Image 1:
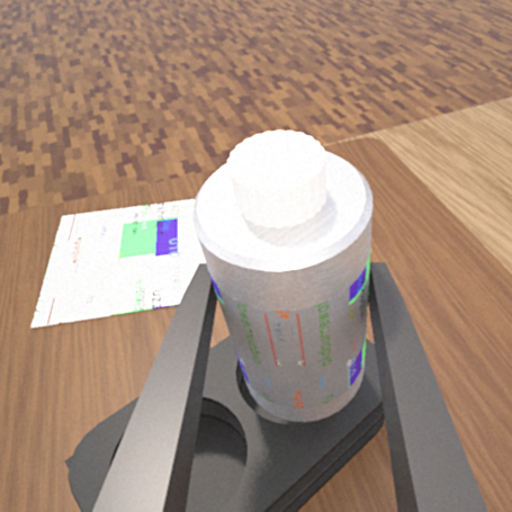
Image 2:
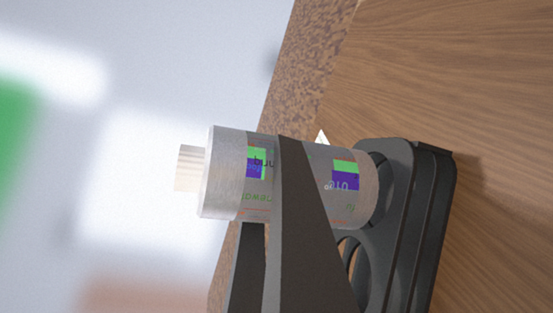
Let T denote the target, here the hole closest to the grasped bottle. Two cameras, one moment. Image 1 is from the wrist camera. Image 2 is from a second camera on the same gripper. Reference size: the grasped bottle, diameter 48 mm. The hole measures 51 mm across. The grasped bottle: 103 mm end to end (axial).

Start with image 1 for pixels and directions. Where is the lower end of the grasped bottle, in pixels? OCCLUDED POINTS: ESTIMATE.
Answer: (304, 365)
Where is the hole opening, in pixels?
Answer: (295, 368)
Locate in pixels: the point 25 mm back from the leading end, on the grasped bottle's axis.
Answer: (299, 331)
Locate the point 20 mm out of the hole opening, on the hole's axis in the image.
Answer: (293, 340)
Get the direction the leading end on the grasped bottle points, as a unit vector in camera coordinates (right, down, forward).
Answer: [0.06, 0.68, 0.73]
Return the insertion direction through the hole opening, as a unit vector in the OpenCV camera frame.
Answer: [0.01, 0.74, 0.68]
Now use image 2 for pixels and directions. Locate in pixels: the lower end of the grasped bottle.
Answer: (355, 189)
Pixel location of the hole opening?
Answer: (366, 189)
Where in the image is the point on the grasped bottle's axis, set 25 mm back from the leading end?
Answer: (318, 184)
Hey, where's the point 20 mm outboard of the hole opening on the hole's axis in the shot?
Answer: (339, 183)
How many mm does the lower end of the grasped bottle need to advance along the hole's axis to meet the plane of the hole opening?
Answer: 13 mm
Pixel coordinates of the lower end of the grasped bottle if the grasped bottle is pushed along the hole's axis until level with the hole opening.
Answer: (372, 193)
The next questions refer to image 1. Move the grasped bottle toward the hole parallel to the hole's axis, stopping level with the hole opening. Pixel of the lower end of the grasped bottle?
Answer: (304, 381)
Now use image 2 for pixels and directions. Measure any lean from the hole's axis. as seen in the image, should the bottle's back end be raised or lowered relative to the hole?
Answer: it should be raised.
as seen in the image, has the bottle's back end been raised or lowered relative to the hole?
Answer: it's been lowered.
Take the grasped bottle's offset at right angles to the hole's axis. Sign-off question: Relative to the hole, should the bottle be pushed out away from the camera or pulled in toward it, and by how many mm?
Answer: Out away from the camera, 8 mm
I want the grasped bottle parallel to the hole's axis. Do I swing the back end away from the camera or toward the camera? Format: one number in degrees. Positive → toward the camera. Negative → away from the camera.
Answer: -1
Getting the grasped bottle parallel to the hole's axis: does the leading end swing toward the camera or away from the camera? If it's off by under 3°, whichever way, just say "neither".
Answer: neither
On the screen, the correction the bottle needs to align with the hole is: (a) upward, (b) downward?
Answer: (a) upward
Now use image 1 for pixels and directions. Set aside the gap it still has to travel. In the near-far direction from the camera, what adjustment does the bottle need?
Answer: Move it farther from the camera.
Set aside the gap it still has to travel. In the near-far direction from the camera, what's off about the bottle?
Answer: It's too near the camera.
